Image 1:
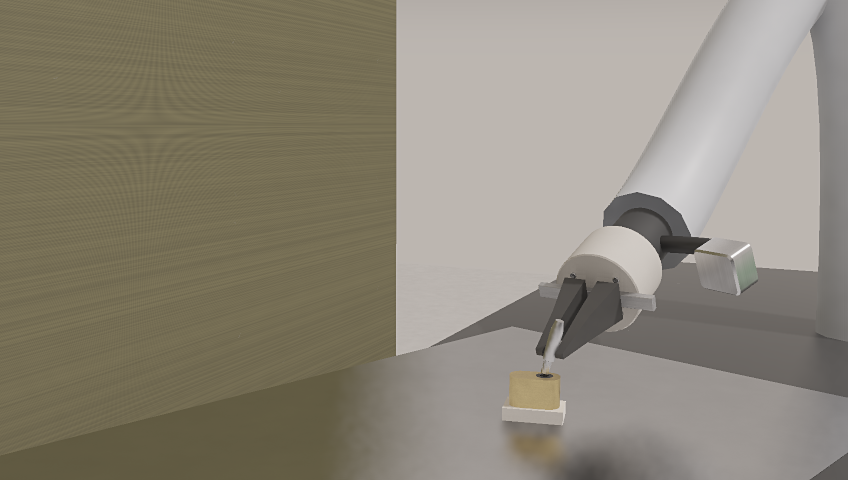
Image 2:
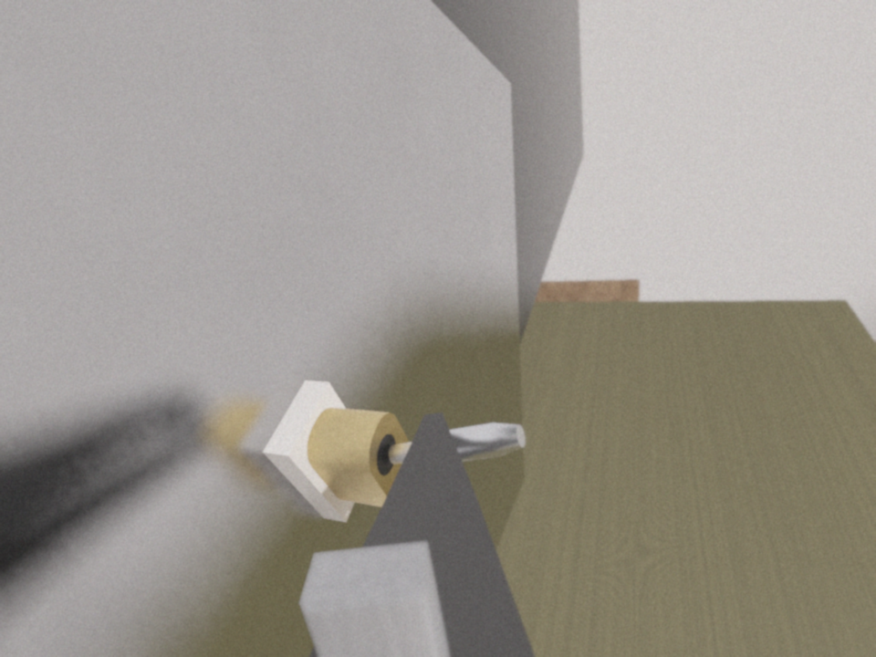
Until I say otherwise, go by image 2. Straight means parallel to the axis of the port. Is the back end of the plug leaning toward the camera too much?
Yes

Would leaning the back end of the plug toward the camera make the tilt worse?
Yes

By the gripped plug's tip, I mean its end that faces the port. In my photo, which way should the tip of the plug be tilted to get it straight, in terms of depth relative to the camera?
Toward the camera

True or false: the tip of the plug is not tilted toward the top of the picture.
True

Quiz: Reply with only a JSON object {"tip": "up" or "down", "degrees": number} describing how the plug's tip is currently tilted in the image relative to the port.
{"tip": "down", "degrees": 12.3}

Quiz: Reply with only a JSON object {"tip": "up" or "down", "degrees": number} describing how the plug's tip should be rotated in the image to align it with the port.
{"tip": "up", "degrees": 12.3}
